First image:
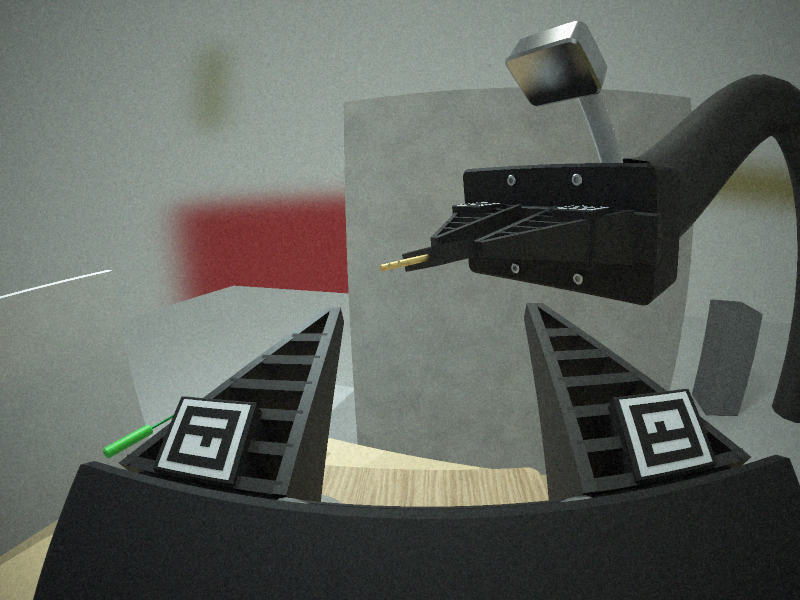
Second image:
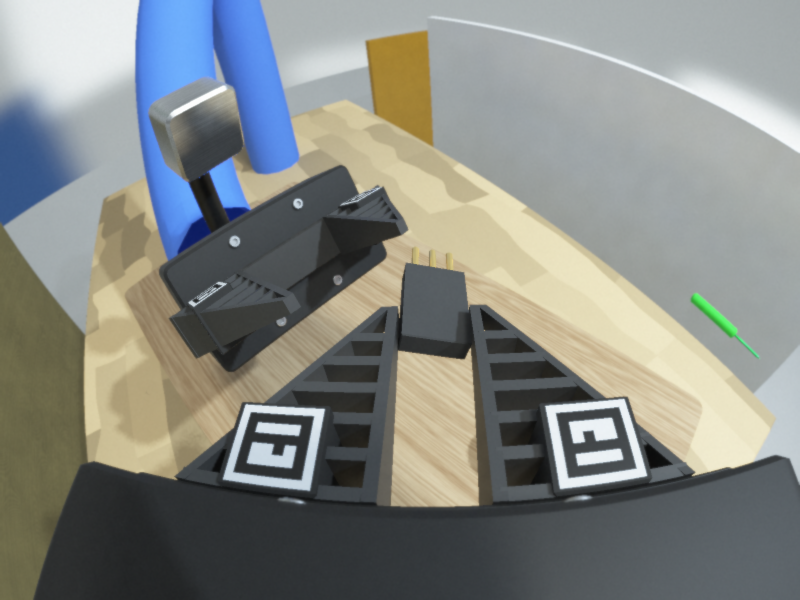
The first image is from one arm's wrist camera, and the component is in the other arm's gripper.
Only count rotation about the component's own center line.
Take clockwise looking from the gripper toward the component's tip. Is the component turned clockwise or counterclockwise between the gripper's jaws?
clockwise
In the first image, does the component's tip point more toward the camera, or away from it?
toward
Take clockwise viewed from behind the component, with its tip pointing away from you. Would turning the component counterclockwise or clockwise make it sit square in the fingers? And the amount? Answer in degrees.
counterclockwise, 14°
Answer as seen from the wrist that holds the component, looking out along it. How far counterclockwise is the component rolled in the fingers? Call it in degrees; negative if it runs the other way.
-14
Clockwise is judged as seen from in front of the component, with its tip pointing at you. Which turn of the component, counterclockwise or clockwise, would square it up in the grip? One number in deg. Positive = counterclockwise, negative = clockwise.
-14
